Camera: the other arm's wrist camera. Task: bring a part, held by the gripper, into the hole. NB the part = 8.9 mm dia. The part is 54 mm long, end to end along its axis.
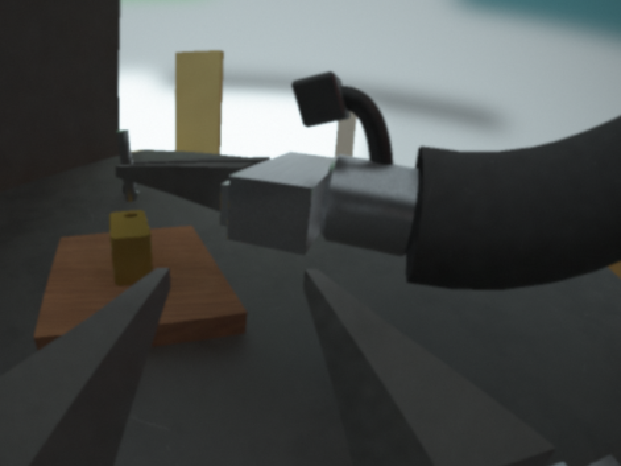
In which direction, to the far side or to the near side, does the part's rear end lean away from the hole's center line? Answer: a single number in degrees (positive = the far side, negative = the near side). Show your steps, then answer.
If it were straight, the part would be seen about 75° from end-on
It's seen about 69° from end-on
Its rear end leans 75 - 69 = 6° to the near side, so its lower end points to the far side
Final answer: -6
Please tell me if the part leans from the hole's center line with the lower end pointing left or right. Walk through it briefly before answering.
Lower end at (131, 199)
50 mm back along its center line: (123, 136)
If it were straight, that would be at (128, 134)
The difference has a component of 5.3 px left
At about 1.37 px/mm, that's 5.3 / 1.37 = 3.9 mm
Its rear end leans asin(3.9 / 50) = 4° that way, so its lower end points right
Final answer: Right
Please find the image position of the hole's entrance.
(130, 215)
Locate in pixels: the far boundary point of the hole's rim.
(130, 213)
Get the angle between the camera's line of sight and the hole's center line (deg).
72 deg
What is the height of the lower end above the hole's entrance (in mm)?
14.3 mm
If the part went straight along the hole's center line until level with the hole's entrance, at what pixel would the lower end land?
(132, 217)
